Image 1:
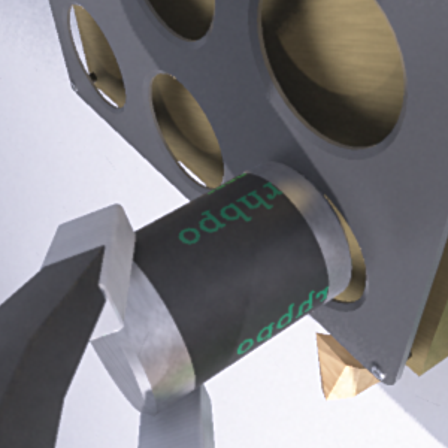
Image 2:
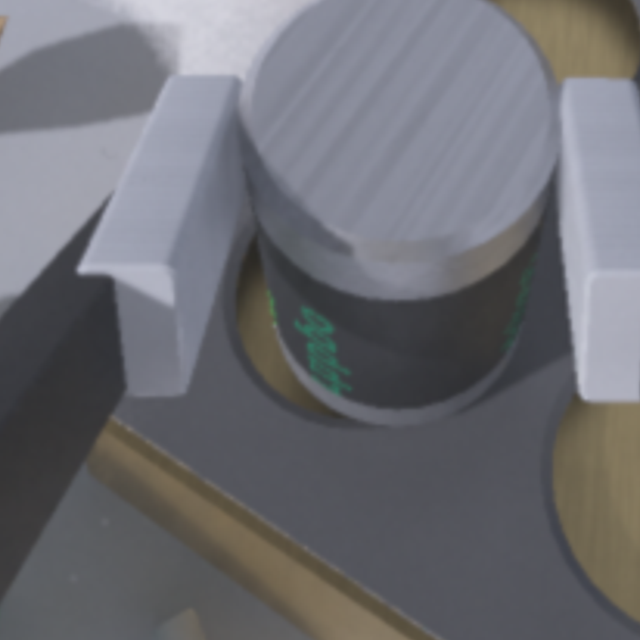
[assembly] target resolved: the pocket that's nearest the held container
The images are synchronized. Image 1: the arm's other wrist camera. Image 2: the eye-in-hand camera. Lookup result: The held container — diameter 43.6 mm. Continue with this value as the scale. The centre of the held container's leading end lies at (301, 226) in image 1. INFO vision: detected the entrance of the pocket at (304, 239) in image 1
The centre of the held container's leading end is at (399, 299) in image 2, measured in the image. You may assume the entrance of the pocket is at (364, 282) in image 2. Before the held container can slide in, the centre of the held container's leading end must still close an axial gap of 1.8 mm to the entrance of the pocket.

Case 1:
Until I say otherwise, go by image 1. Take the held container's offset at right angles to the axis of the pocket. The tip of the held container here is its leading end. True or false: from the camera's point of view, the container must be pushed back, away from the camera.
True
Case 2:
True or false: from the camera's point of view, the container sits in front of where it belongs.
True
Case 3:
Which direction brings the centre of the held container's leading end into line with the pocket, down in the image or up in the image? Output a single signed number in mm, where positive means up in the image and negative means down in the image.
-4
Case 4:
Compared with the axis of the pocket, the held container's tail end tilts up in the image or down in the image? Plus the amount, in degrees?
Up, 2 degrees
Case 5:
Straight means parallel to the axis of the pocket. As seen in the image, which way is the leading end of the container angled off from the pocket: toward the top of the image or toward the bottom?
bottom
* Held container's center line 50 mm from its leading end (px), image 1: (158, 312)
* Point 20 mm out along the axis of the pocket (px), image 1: (253, 273)
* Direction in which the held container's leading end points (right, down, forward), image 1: [0.83, -0.44, 0.34]
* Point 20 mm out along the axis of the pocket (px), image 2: (357, 233)
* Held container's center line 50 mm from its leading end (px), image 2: (400, 161)
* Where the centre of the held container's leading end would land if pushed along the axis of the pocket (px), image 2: (400, 303)
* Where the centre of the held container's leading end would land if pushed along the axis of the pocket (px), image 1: (306, 223)
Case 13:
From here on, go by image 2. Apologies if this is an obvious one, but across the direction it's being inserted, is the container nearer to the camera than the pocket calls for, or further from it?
nearer
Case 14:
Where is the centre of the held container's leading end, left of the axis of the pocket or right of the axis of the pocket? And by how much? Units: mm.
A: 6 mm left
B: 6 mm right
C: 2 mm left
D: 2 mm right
B
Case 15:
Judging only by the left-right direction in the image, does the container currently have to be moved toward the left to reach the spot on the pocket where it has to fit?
Yes
